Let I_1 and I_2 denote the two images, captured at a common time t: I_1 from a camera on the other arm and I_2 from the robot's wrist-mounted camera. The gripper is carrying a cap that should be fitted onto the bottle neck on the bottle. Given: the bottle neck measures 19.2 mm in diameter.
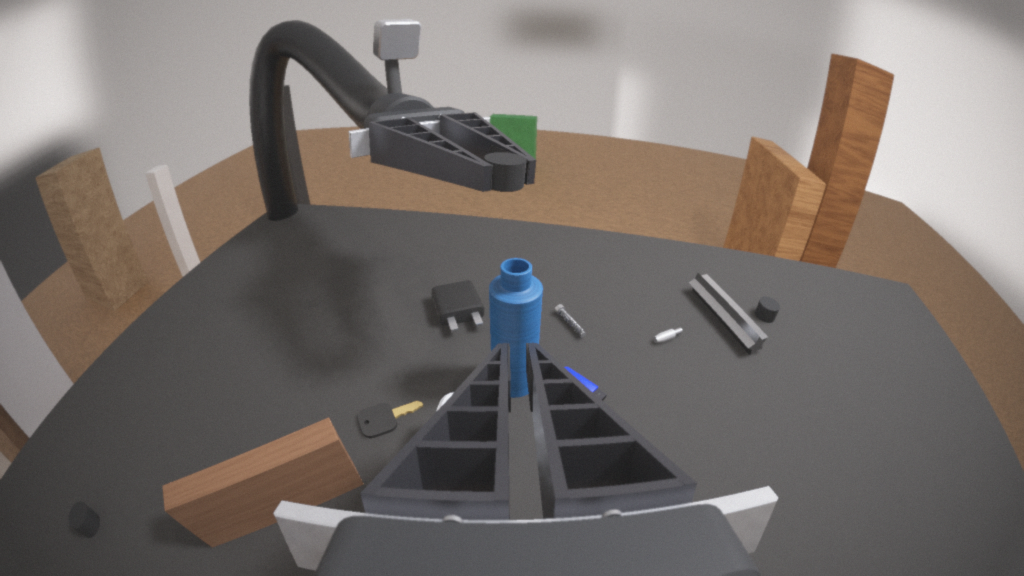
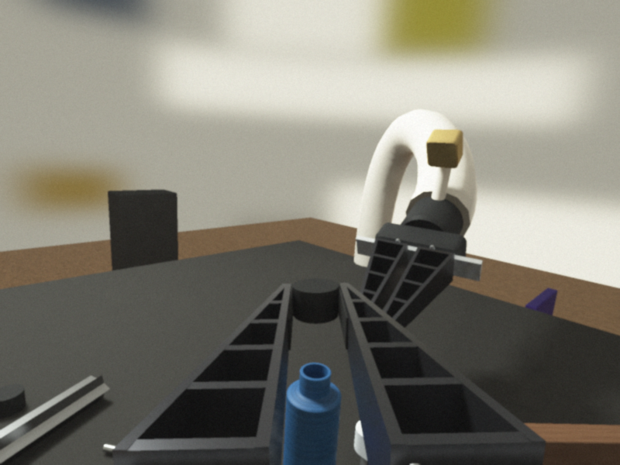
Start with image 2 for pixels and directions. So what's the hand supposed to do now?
Swing the cap's top 4° right, pivoting on its lower end. Shift the cap 2.0 mm right and 19.4 mm to the far side. Then slide it straight on.
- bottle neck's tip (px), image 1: (516, 266)
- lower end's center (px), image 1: (503, 184)
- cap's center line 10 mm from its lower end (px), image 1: (504, 168)
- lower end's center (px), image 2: (315, 314)
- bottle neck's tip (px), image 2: (315, 371)
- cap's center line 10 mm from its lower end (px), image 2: (315, 296)
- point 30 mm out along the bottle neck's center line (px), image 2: (318, 325)
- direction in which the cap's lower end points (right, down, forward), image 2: [0.01, 0.98, 0.18]
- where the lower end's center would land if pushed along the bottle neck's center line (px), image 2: (310, 390)
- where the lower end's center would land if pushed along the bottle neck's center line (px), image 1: (503, 251)
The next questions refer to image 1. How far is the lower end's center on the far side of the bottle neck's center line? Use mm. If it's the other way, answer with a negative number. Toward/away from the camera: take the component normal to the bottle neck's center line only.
17.7
